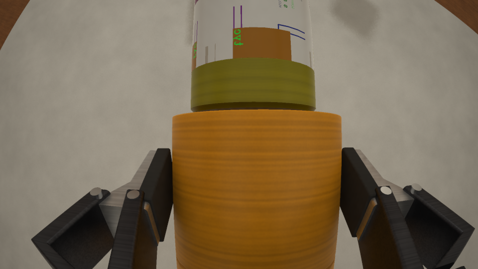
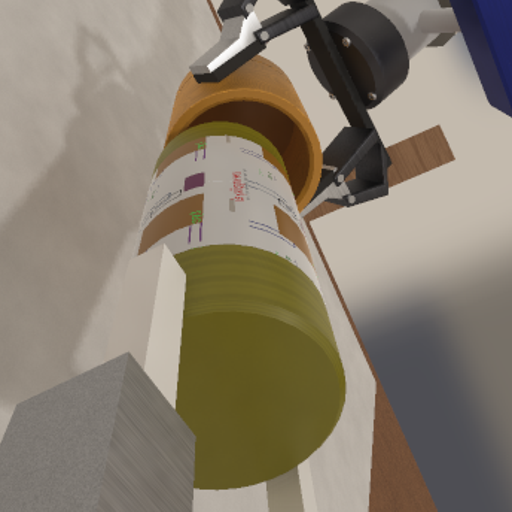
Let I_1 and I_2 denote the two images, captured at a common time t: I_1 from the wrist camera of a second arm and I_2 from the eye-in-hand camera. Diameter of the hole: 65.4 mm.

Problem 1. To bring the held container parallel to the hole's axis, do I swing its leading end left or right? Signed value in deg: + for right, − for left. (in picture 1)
0

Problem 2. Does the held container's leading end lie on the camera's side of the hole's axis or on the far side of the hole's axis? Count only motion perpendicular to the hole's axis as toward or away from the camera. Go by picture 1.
far side

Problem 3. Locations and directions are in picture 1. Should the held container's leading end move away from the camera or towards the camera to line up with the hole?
towards
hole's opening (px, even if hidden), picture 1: (256, 118)
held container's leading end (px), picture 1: (253, 114)
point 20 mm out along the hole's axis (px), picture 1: (256, 76)
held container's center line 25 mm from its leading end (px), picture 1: (252, 66)
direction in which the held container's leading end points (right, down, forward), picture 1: [0.00, 1.00, -0.03]
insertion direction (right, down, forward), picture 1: [0.00, 1.00, -0.03]
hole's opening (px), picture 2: (243, 167)
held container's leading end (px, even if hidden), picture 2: (220, 183)
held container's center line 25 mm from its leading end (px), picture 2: (221, 207)
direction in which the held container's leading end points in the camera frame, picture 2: [-0.09, -0.38, 0.92]
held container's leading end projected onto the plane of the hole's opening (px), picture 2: (220, 180)
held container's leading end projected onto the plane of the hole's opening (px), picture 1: (253, 120)
